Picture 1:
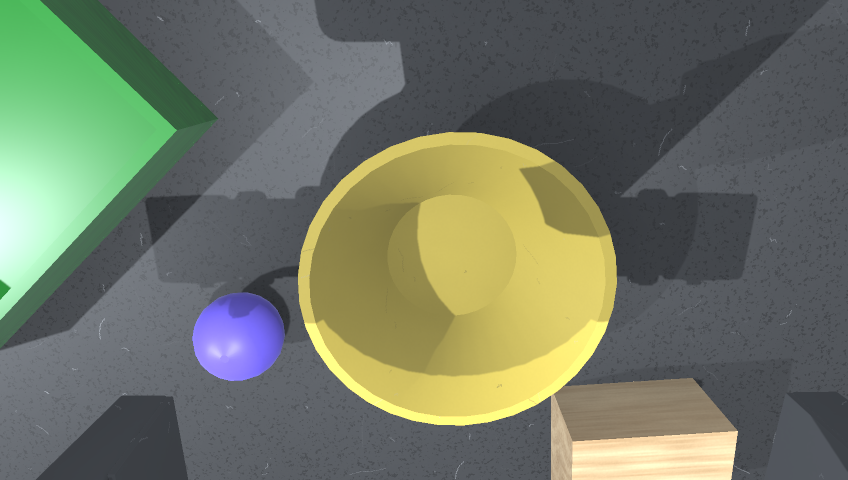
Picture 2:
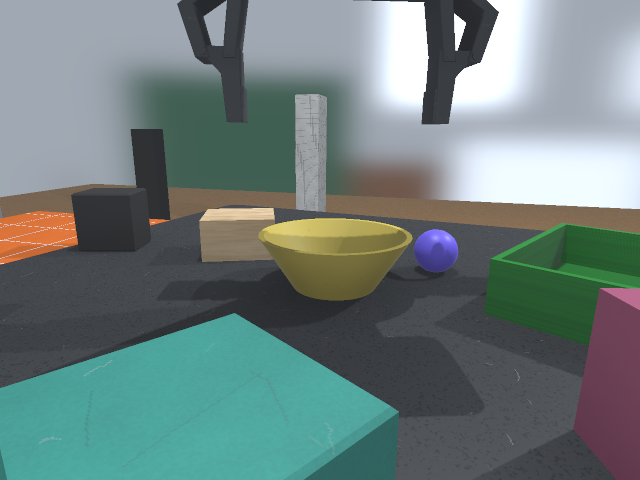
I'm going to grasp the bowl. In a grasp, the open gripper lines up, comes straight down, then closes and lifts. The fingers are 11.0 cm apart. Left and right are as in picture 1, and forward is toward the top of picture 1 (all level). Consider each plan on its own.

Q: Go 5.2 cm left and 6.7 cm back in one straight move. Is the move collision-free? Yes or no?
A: Yes

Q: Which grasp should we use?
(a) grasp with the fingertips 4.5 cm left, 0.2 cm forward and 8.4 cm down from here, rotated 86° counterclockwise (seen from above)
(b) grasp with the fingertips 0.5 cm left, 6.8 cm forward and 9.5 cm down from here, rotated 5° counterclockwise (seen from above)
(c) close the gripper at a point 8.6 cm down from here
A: (c)

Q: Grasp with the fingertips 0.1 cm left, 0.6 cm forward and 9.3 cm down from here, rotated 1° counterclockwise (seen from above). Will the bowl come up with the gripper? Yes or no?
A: Yes

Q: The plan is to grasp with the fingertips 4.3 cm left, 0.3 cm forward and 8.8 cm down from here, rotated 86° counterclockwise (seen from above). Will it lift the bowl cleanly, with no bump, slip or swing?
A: No

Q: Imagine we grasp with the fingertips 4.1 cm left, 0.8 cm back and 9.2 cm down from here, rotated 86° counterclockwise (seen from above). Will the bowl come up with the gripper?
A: No

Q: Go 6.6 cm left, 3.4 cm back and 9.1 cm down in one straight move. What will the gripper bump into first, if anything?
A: The bowl

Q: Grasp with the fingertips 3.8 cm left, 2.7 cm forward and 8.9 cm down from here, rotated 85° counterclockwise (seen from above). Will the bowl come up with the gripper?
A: No.

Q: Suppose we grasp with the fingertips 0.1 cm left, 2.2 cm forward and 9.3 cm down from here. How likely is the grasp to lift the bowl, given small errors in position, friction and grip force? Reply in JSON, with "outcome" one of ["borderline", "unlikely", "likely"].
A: {"outcome": "likely"}

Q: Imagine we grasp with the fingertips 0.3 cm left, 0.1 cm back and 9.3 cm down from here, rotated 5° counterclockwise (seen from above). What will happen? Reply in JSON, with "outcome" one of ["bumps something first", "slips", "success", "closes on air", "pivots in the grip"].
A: {"outcome": "bumps something first"}

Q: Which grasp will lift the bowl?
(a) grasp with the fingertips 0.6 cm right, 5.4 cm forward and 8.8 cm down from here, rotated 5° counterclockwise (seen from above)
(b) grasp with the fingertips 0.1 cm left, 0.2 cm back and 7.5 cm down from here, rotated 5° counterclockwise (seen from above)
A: (b)
